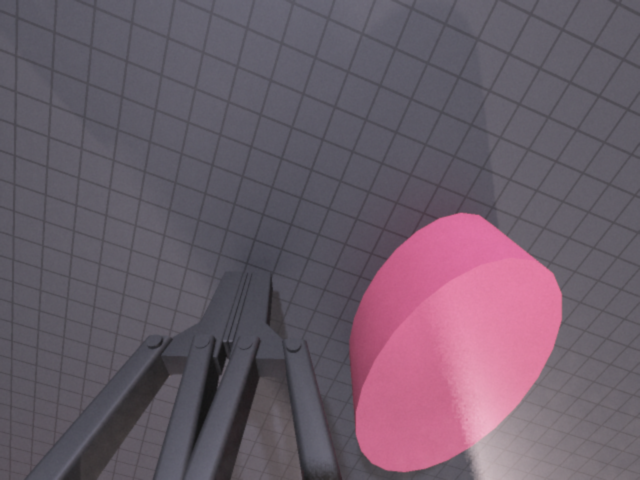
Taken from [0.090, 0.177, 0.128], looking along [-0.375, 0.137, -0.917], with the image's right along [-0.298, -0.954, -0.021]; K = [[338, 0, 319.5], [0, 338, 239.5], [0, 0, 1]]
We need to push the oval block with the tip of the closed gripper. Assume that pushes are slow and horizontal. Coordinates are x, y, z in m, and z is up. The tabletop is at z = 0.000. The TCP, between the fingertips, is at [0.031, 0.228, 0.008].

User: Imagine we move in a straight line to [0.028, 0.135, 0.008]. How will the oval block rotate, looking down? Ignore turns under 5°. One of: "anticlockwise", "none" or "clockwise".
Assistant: clockwise

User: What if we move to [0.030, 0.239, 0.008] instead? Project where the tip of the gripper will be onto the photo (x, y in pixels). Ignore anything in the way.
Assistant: [227, 290]

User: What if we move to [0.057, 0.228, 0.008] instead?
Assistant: [224, 225]

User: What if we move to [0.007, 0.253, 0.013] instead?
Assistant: [216, 348]

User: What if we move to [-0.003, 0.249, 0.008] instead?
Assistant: [235, 354]
